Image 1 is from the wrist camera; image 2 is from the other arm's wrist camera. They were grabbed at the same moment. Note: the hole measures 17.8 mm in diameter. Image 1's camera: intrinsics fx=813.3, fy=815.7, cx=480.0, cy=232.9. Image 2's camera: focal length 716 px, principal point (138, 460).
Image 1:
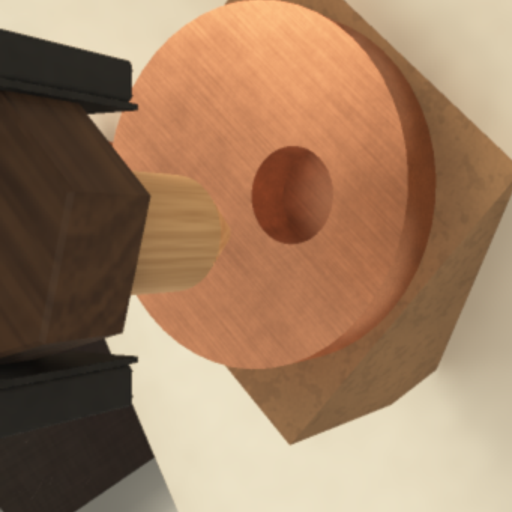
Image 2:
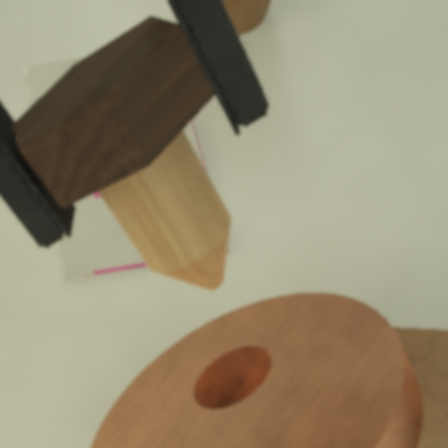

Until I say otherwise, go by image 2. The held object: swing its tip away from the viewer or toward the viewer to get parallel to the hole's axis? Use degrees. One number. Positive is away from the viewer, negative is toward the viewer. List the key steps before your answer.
If it were straight, the held object would be seen about 62° from end-on
It's seen about 62° from end-on
Its back end leans 62 - 62 = 0°
=> 0

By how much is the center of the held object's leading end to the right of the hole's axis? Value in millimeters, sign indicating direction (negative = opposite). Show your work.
Tip at (215, 284), hole at (231, 376)
Gap along the axis ≈ 20.0 mm
Pushed straight in, it lands at (261, 358)
Its miss has a component of 34.7 px to the right
Scale that way ≈ 5.0 px/mm
Offset = 34.7 / 5.0 = 6.9 mm
=> +6.9

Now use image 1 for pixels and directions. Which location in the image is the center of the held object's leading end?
(221, 233)

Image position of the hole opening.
(291, 195)

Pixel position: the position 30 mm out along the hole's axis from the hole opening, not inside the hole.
(168, 186)

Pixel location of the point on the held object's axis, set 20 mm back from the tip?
(121, 233)

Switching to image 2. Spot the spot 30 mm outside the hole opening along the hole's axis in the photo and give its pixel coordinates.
(156, 263)

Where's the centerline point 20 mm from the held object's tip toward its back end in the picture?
(160, 195)

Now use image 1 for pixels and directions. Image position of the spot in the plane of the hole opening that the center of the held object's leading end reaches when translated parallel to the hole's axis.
(297, 233)
